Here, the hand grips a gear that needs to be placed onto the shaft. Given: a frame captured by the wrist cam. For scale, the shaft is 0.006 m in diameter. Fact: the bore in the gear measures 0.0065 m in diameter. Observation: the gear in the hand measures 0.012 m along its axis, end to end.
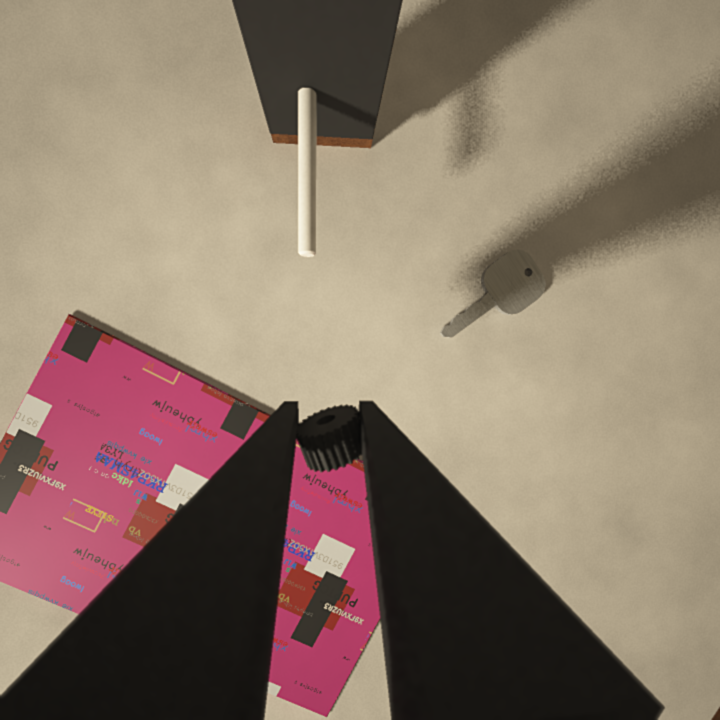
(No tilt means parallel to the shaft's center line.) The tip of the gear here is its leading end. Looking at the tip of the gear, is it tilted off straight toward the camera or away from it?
Toward

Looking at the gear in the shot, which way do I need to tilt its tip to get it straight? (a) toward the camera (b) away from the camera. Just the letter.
b

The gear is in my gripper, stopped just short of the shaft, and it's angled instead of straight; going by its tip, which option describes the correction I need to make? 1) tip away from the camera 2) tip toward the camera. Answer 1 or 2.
1

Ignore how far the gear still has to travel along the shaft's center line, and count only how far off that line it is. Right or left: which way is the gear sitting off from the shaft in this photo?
right

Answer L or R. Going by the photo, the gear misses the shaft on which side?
R

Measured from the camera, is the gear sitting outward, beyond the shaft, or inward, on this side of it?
Inward

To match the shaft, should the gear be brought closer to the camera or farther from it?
Farther

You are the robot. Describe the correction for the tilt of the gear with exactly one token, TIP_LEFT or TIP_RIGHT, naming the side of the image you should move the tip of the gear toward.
TIP_RIGHT

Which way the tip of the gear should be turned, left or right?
It should be turned to the right.

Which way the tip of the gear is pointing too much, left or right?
It points too much to the left.
